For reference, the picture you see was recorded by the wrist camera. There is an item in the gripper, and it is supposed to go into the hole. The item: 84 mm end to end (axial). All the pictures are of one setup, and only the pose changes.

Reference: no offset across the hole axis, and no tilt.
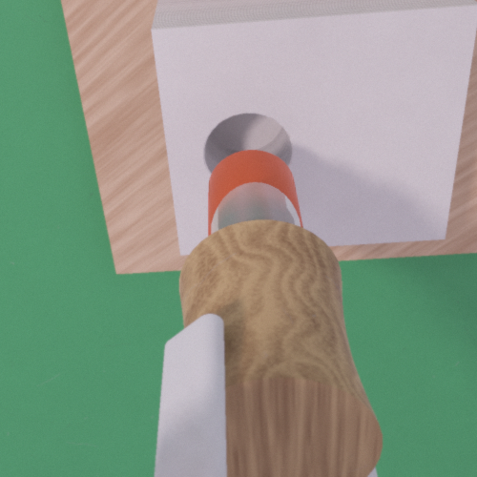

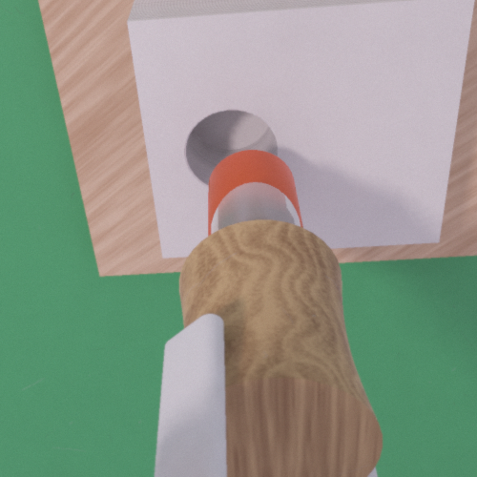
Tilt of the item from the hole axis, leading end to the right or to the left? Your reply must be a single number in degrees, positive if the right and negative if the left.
0
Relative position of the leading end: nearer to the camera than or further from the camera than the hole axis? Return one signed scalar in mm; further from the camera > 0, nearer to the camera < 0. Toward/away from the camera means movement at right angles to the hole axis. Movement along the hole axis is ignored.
+5.1
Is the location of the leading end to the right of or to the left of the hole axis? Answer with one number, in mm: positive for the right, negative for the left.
+4.8
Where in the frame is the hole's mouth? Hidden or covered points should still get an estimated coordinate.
(231, 152)
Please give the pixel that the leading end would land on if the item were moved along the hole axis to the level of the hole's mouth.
(249, 167)
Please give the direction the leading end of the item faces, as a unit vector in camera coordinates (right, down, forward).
[0.00, -0.57, 0.82]
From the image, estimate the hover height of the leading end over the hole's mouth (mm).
9.8
